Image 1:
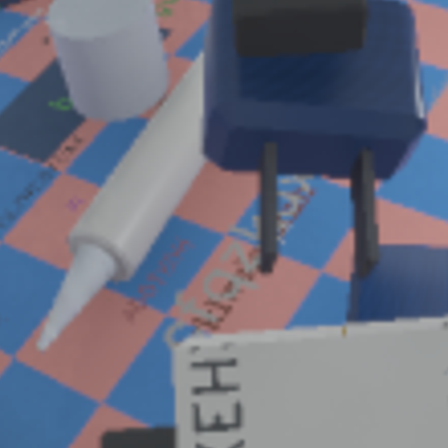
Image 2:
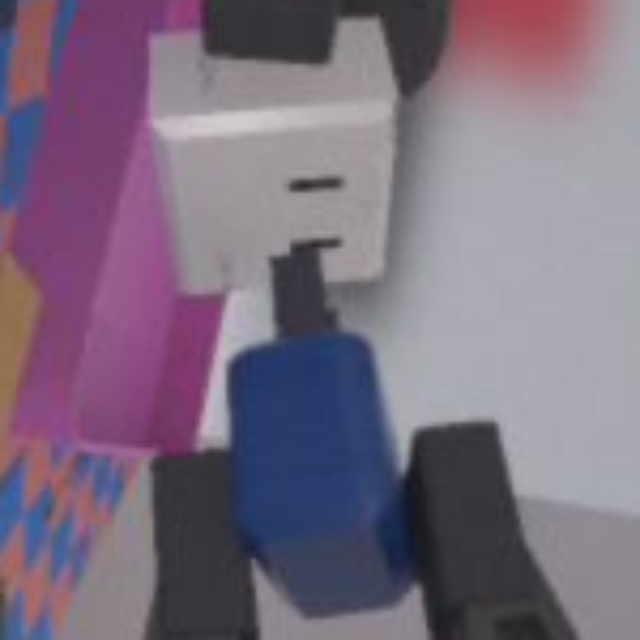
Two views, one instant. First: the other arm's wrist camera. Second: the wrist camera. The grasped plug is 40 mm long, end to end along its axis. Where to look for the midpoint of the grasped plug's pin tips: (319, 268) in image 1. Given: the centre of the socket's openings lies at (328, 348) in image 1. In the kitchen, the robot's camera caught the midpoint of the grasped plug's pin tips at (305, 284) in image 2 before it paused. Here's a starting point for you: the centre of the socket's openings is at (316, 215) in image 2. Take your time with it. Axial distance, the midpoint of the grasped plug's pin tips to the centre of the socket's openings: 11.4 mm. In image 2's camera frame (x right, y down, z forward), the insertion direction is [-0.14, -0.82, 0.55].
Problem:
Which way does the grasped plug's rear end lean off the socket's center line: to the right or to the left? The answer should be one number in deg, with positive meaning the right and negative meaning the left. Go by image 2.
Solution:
-2
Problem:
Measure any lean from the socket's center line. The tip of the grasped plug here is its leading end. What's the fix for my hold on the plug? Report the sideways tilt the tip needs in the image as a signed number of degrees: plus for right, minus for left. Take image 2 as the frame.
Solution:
-2°
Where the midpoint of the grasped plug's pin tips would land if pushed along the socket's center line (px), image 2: (295, 217)
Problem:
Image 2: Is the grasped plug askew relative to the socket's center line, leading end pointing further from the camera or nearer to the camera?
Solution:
Further
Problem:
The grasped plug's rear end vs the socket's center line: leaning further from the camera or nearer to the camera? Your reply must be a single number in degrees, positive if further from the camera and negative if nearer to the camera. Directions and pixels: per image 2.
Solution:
-3
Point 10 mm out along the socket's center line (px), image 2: (325, 274)
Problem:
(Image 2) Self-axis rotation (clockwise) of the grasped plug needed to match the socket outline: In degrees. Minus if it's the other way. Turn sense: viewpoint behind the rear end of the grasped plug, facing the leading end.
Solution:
11
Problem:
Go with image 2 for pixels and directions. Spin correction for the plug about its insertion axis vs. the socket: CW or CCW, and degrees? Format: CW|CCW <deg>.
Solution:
CW 11
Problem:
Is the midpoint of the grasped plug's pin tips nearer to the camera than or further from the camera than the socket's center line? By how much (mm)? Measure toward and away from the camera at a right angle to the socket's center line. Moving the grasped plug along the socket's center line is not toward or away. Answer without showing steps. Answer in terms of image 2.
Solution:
0.3 mm nearer
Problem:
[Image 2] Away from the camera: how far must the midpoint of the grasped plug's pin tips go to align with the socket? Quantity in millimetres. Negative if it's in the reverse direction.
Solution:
0.3
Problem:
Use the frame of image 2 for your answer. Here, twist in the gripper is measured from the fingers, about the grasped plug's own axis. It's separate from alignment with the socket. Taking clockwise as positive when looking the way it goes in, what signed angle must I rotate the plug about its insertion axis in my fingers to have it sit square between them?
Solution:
11°
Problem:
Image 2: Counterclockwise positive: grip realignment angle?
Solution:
-11°
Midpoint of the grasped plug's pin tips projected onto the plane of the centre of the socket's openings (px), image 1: (327, 355)
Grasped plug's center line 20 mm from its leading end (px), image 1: (312, 132)
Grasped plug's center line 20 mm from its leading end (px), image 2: (318, 417)
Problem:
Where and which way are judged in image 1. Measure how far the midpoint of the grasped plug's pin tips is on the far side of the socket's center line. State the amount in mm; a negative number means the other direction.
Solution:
2.7
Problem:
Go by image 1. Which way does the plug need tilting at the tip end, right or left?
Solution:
Right
